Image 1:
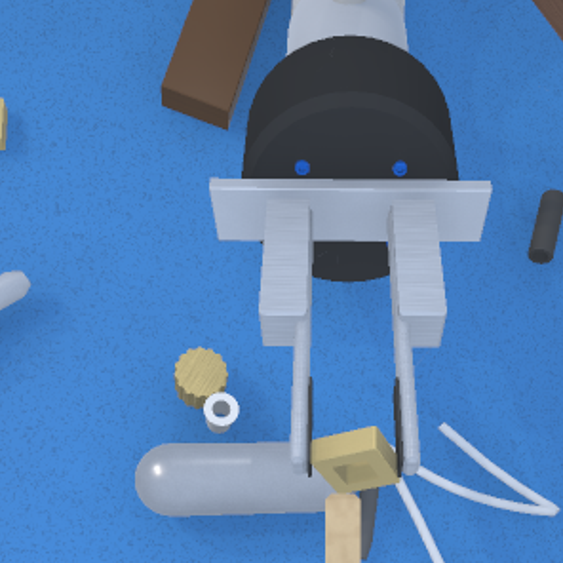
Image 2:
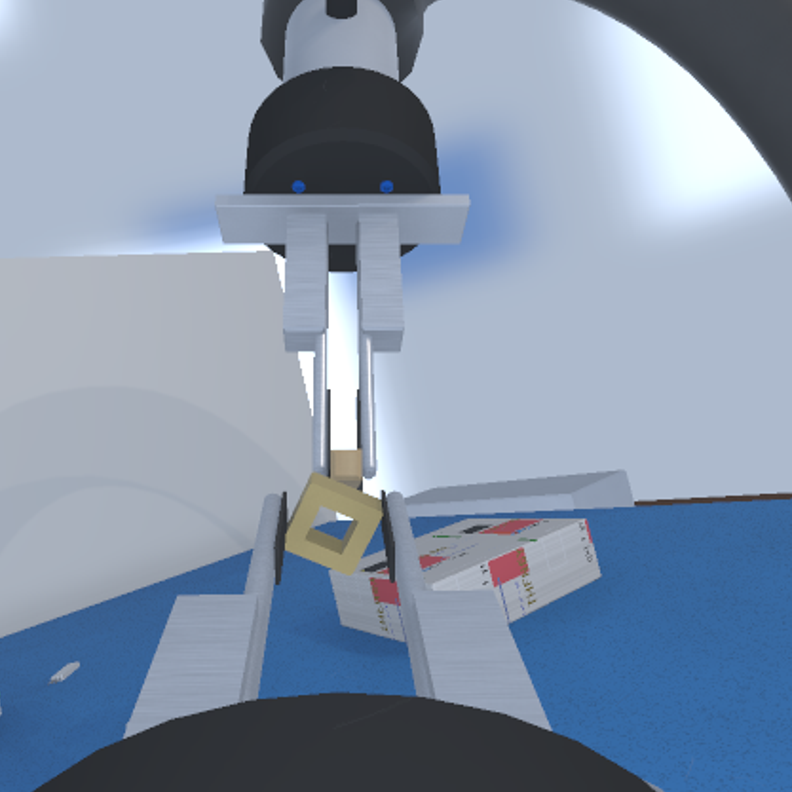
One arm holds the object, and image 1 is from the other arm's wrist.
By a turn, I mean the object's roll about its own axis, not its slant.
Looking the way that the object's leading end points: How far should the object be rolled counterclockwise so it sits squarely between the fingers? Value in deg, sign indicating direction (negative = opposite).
+25
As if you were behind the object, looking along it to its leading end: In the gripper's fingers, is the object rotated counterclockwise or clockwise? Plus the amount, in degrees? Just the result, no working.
25° clockwise
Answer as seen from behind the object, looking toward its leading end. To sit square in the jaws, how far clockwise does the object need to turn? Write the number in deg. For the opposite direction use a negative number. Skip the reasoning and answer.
-25
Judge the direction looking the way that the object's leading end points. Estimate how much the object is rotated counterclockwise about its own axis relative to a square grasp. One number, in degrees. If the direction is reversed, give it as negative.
-25
